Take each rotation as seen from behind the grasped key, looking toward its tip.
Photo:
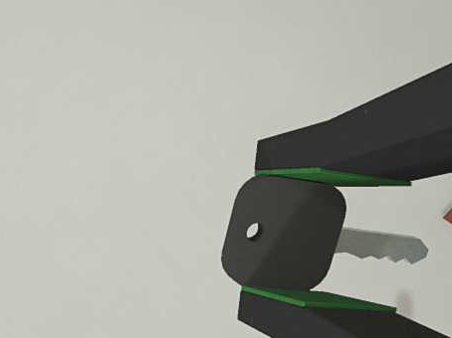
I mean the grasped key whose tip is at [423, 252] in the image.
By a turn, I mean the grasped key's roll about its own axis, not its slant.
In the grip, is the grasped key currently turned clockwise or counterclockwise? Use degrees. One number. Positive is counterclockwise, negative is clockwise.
-14
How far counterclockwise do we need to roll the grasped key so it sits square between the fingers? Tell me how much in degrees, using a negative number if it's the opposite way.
14
